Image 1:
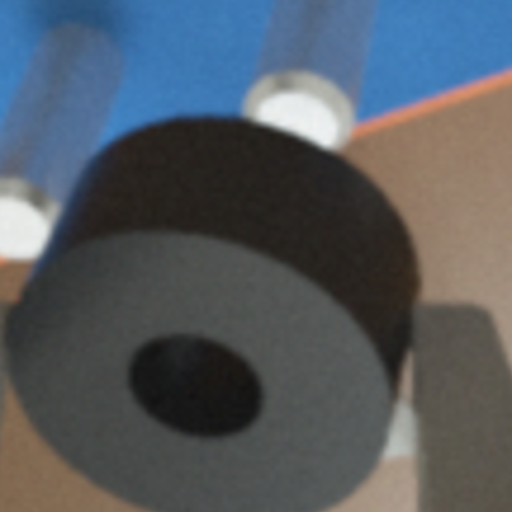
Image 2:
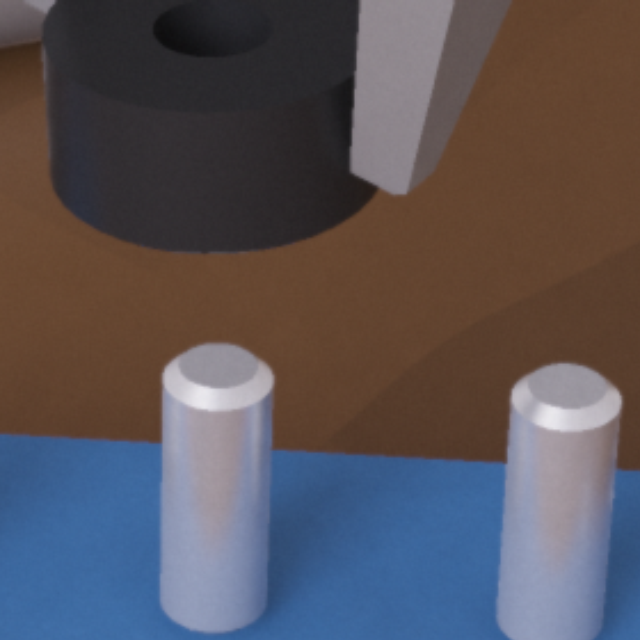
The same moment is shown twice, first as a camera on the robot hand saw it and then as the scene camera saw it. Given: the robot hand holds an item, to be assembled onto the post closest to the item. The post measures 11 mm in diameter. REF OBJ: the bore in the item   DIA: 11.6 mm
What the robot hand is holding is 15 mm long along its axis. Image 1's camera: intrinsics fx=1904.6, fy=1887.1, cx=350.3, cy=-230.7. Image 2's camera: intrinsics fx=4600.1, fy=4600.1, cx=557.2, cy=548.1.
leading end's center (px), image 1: x=240, y=259
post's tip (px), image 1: x=296, y=125
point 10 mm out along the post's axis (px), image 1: x=280, y=191
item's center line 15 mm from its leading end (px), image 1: x=196, y=382
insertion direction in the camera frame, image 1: [0.13, -0.46, 0.88]
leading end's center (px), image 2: x=218, y=168
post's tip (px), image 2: x=218, y=365
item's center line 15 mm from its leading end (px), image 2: x=213, y=32
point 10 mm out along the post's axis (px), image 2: x=220, y=282
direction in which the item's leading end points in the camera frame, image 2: [-0.01, 0.82, 0.57]
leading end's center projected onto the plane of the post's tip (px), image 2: x=214, y=351
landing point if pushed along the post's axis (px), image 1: x=279, y=109
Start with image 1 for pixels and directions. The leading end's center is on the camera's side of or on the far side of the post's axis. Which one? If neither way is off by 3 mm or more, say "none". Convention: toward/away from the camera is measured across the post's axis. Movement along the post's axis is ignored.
none
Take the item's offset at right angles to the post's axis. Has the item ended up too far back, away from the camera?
No
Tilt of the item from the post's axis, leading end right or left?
right
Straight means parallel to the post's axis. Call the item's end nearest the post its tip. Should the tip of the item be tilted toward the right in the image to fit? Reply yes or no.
no
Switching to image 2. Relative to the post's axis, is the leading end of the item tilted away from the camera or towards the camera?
towards
